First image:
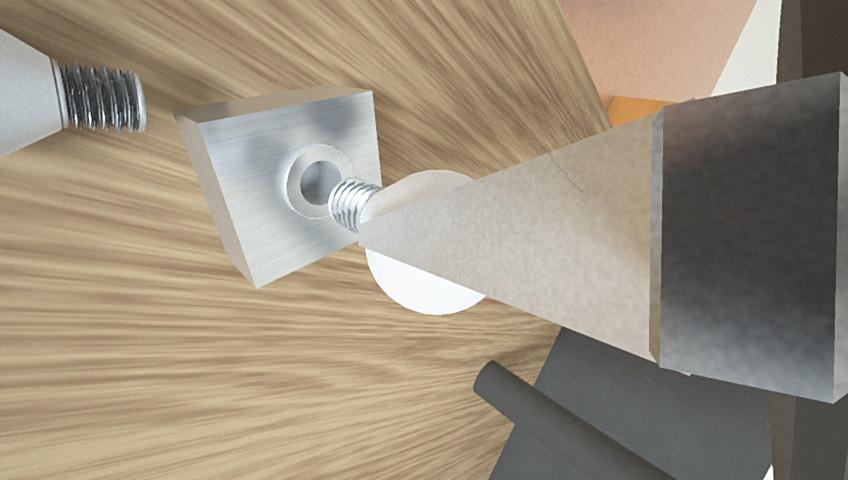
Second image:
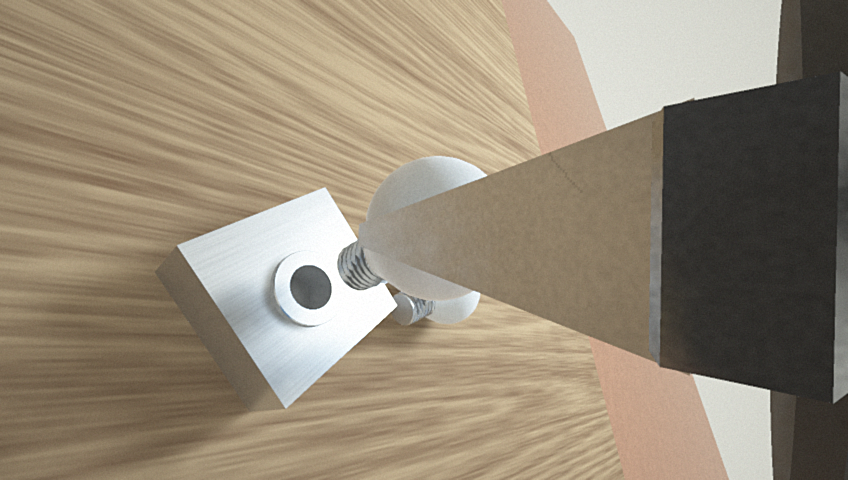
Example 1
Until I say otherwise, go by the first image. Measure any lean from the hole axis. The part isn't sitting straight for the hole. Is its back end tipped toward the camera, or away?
Away
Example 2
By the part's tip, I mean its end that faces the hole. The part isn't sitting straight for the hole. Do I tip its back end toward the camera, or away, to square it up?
Toward
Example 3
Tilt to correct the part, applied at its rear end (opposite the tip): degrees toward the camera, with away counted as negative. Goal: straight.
2.4°
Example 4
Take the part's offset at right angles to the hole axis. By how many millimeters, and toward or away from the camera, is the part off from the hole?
3.6 mm toward the camera.
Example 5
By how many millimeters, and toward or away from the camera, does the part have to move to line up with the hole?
3.6 mm away from the camera.
